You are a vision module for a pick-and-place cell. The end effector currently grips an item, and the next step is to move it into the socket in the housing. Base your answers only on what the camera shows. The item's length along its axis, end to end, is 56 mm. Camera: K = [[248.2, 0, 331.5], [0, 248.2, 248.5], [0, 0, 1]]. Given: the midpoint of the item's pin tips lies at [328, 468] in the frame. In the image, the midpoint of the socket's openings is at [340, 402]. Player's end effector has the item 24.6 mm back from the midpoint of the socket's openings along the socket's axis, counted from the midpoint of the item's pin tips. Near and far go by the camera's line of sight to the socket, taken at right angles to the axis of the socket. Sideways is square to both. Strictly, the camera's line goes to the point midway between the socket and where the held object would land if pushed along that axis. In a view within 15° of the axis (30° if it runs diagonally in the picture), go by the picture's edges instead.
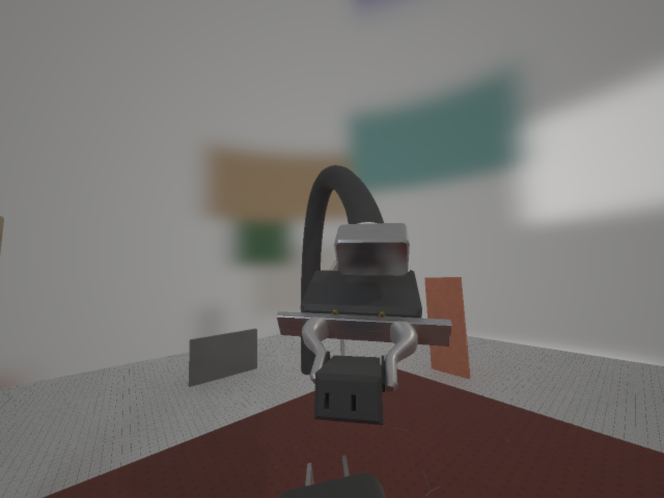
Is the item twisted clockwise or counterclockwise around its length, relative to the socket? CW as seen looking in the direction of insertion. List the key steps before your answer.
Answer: Across its tip, its midline runs from [308, 473] to [347, 464]
Matched to the socket, that would run from [308, 468] to [347, 468]
So it's rolled about 11° counterclockwise
Answer: counterclockwise

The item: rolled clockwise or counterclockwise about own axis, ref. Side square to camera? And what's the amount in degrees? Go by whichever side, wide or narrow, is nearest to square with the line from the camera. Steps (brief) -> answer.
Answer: Across its tip, its midline runs from [308, 473] to [347, 464]
Square to the camera, that would run from [308, 470] to [347, 467]
So it's rolled about 7° counterclockwise
Answer: counterclockwise, 7°

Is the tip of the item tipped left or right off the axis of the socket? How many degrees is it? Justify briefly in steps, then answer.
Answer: Tip at [328, 468]
10 mm back along its center line: [328, 488]
If it were straight, that would be at [322, 486]
The difference has a component of 6.7 px right
At about 3.3 px/mm, that's 6.7 / 3.3 = 2.0 mm
Its rear end leans asin(2.0 / 10) = 12° that way, so its tip points left
Answer: left, 12°

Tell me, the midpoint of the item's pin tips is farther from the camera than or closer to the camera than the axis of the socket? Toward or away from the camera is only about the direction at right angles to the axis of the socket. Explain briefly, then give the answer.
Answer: Tip at [328, 468], socket at [340, 402]
Gap along the axis ≈ 24.6 mm
Pushed straight in, it lands at [337, 437]
Its miss has a component of 32.0 px farther from the camera
Scale that way ≈ 2.37 px/mm
Offset = 32.0 / 2.37 = 13.5 mm
Answer: farther
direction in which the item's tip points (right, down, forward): [-0.04, 0.23, 0.97]
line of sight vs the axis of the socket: 18°
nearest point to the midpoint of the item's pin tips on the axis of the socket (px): [331, 423]
